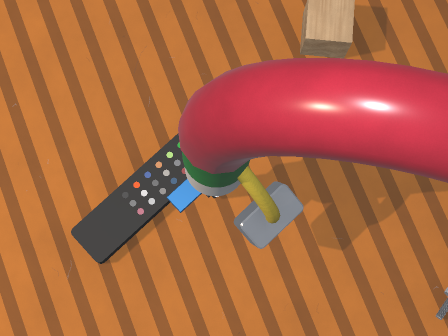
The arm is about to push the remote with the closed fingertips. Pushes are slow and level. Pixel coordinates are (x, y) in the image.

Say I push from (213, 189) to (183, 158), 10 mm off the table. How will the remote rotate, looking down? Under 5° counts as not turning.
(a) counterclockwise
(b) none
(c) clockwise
a
